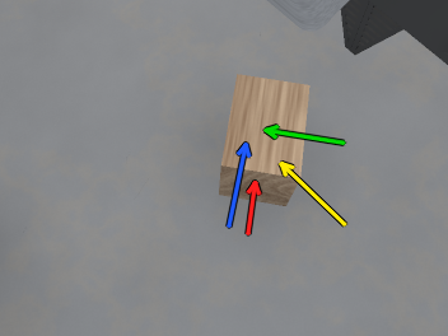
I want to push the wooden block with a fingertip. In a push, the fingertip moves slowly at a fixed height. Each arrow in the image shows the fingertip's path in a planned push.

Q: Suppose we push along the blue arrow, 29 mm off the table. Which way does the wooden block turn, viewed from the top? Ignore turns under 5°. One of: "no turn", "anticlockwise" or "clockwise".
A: clockwise

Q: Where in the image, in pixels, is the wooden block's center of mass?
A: (262, 142)

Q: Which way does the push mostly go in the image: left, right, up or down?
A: up

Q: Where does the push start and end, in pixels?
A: From (229, 226) to (245, 144)
